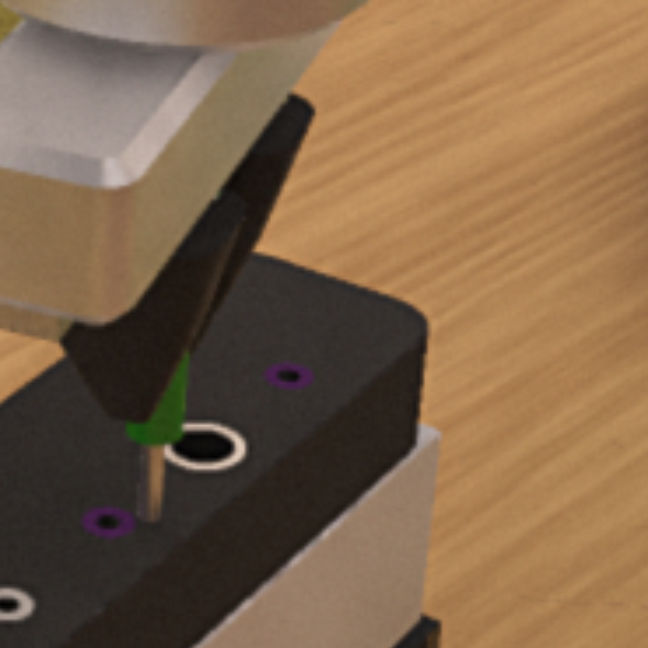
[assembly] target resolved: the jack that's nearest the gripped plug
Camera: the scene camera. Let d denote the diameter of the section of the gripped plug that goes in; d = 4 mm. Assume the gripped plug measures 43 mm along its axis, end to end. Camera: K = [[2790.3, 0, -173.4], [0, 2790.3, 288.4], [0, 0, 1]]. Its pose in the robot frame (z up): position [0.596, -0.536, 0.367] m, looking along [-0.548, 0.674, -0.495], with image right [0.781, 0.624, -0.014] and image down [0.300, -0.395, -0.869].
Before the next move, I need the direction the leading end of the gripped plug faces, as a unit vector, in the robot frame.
[-0.02, 0.02, -1.00]

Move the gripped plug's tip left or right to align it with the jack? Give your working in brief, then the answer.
Leading end at (148, 517), jack at (108, 522)
Gap along the axis ≈ 0.8 mm
Pushed straight in, it lands at (148, 521)
Its miss has a component of 40.0 px right
Scale that way ≈ 5.91 px/mm
Offset = 40.0 / 5.91 = 6.8 mm
Final answer: left

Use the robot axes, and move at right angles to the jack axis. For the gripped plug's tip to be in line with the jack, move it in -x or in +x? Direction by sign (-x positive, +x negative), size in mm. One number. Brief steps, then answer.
Move right ≈ -6.8 mm, along [0.85, 0.53, 0.00]
Move away from the camera ≈ -0.8 mm, along [-0.53, 0.85, 0.00]
x: -6.8 × 0.85 + -0.8 × -0.53 = -5.4 mm
Final answer: +5.4

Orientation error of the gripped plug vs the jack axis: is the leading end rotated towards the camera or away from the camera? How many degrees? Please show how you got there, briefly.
Leading end at (148, 517)
20 mm back along its center line: (155, 420)
If it were straight, that would be at (154, 418)
The difference has a component of 1.8 px towards the camera
At about 3.2 px/mm, that's 1.8 / 3.2 = 0.6 mm
Its back end leans asin(0.6 / 20) = 2° that way, so its leading end points away from the camera
Final answer: away, 2°

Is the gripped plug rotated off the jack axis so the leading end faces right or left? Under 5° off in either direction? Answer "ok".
ok

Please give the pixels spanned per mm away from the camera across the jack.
3.3

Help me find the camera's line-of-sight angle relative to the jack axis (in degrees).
56°

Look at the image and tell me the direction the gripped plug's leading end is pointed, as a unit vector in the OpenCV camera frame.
[0.01, 0.85, 0.52]

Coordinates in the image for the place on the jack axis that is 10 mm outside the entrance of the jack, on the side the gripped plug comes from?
(110, 473)

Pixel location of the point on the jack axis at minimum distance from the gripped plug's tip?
(108, 518)
